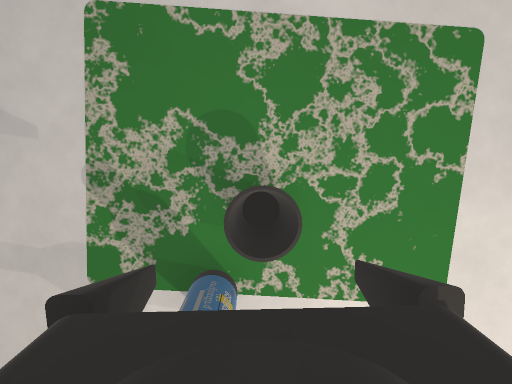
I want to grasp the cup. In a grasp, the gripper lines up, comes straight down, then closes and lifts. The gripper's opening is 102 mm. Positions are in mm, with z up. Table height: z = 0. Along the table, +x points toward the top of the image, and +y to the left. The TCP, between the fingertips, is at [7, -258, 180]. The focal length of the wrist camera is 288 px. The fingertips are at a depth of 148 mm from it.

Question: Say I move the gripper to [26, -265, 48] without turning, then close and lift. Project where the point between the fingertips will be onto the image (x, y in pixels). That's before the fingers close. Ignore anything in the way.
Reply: [260, 197]

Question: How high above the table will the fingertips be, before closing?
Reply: 48 mm

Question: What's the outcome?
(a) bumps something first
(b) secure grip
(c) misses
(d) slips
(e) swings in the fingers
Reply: b
